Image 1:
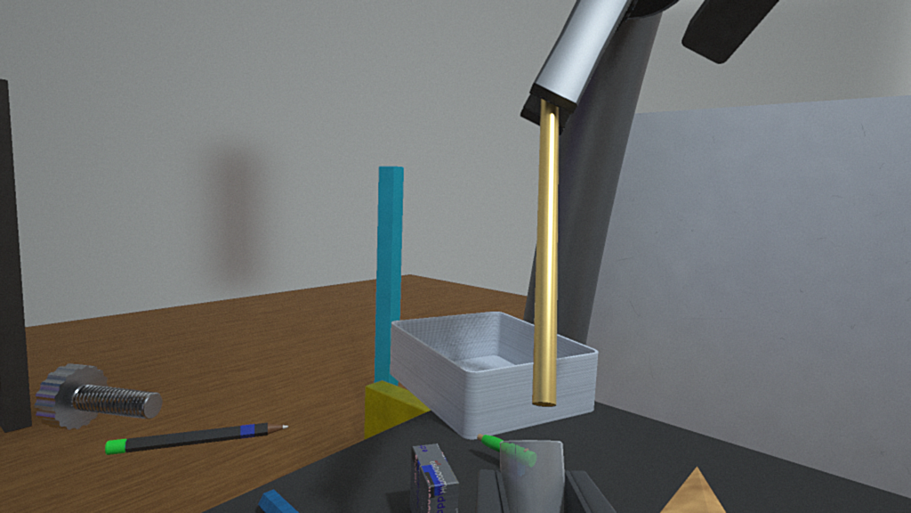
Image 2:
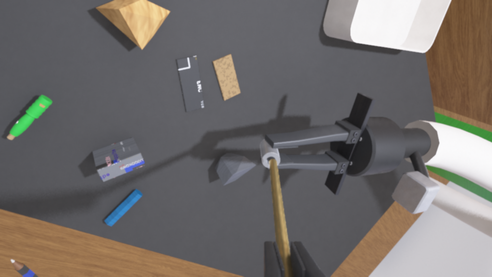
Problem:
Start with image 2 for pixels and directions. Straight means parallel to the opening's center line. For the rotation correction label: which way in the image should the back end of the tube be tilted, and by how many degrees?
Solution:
Right, 2°
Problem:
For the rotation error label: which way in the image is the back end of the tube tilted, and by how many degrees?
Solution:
Left, 2°
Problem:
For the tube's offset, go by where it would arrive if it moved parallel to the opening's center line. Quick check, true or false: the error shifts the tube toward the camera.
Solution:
True
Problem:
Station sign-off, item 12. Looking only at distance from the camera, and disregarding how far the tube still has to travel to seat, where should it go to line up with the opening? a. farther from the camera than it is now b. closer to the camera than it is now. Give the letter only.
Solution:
a
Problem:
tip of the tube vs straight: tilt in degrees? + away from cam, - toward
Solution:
+6°
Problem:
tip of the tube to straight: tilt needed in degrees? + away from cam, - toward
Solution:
-6°
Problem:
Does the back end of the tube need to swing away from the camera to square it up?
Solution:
Yes
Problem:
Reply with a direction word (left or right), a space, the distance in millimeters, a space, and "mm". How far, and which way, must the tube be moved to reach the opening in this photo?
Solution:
left 1.6 mm
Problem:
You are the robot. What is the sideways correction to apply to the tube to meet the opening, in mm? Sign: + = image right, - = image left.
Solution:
-1.6 mm
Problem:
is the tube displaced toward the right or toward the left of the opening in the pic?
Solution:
toward the right
